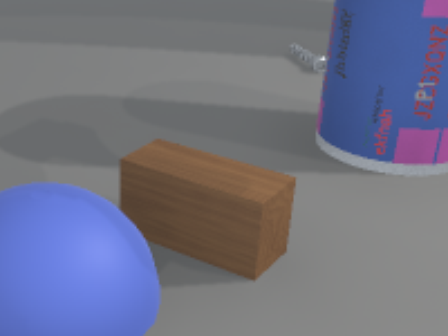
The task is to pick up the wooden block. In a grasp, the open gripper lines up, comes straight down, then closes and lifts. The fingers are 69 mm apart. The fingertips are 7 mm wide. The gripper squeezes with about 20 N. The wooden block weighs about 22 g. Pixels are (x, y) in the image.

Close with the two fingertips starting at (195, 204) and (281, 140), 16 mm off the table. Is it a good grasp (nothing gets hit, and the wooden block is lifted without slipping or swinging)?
No.
